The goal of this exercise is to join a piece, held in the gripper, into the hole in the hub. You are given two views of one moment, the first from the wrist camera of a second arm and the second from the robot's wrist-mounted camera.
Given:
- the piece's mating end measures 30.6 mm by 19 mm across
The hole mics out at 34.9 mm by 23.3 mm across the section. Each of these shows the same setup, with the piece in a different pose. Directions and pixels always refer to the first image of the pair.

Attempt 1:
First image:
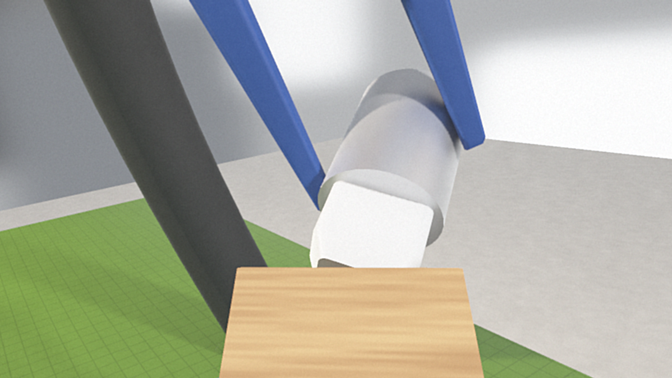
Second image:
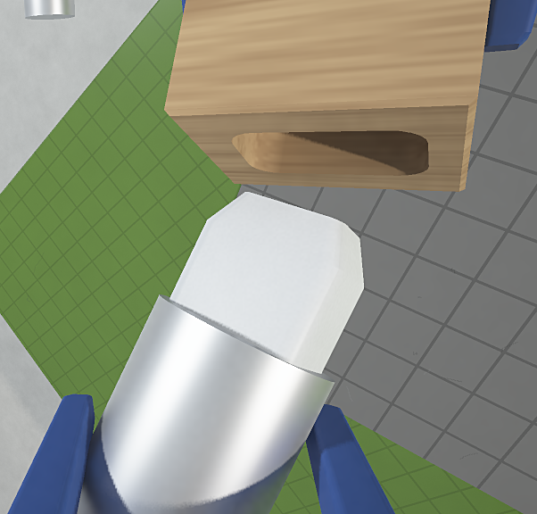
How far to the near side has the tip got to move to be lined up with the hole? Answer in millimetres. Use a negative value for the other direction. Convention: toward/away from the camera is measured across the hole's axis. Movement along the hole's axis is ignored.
2

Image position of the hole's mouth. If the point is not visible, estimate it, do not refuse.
[341, 315]

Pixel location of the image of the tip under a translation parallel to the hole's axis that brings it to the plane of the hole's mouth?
[355, 320]

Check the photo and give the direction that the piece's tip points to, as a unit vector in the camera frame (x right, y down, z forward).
[-0.37, 0.72, -0.58]

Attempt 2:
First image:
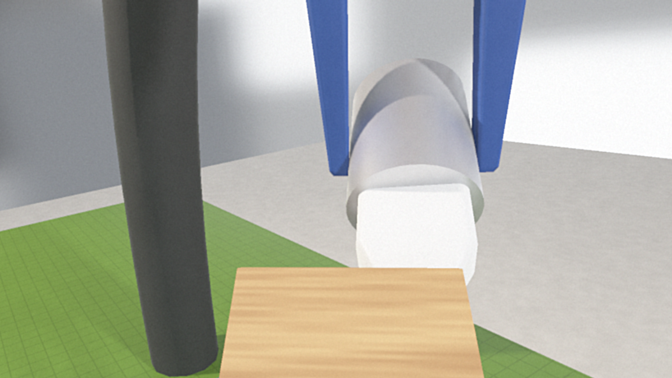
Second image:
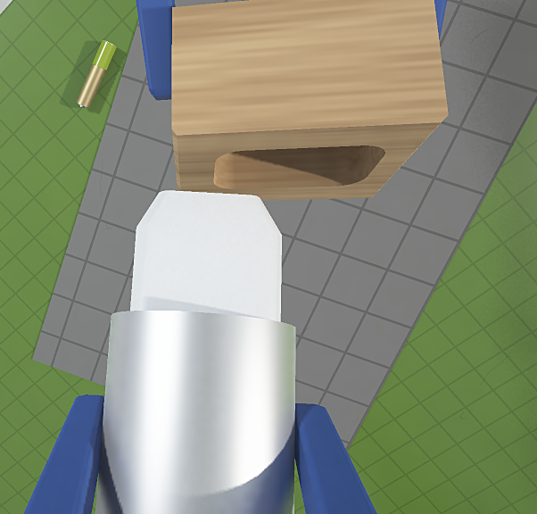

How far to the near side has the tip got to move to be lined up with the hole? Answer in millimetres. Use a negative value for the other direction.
-1

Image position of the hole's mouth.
[341, 315]

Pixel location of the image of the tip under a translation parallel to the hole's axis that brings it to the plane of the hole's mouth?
[419, 312]

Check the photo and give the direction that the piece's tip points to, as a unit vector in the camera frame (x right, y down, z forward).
[-0.15, 0.75, -0.64]

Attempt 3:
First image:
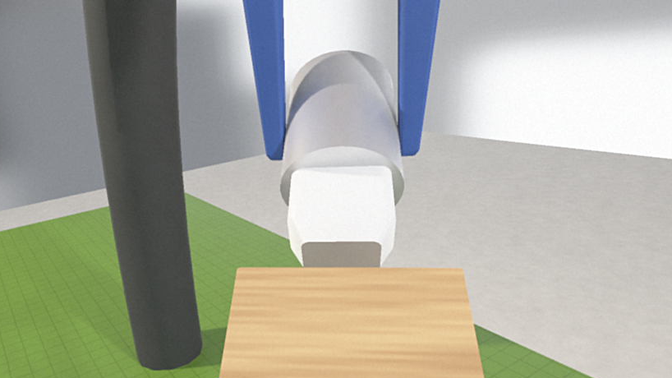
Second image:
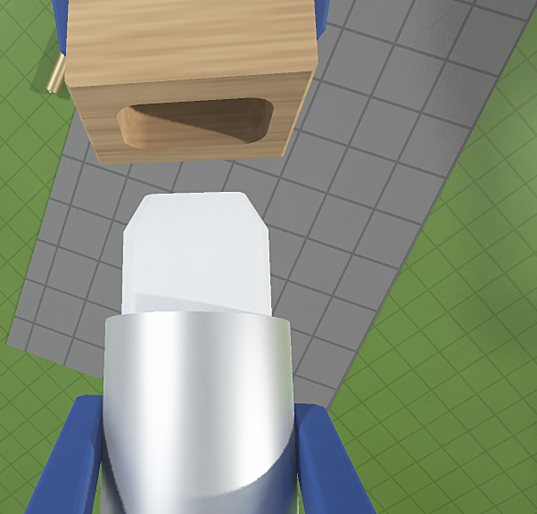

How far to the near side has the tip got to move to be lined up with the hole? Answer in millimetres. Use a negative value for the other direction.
0

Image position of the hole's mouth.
[341, 315]

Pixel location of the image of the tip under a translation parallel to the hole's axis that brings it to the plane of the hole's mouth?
[341, 315]

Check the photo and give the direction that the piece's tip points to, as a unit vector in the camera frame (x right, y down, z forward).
[-0.10, 0.76, -0.64]
